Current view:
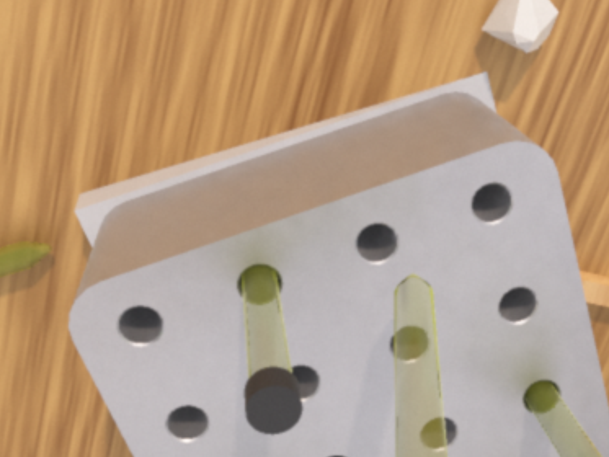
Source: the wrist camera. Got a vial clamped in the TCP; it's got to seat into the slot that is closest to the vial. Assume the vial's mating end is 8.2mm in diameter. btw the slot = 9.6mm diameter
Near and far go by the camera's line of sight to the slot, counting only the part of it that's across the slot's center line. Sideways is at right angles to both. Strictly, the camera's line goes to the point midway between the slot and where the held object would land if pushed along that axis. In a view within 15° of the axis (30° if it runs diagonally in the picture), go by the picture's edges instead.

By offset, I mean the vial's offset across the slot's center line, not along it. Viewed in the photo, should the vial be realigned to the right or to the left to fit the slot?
Left
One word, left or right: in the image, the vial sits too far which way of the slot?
right
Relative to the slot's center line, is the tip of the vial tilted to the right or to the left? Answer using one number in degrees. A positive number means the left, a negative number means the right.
-12
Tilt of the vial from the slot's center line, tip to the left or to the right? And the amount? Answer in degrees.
Right, 12°
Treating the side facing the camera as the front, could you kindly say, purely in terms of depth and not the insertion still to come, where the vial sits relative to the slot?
Behind it
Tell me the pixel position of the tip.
(412, 277)
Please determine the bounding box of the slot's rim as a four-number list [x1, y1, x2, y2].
[356, 224, 397, 262]
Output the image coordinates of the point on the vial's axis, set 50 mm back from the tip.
(419, 425)
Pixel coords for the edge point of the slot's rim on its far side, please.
(385, 260)
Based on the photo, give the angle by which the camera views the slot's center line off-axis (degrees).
24°
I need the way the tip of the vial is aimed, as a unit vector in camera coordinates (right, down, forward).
[0.00, -0.44, 0.90]
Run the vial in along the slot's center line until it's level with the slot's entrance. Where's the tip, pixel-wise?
(399, 251)
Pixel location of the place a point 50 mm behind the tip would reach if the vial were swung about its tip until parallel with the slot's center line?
(477, 403)
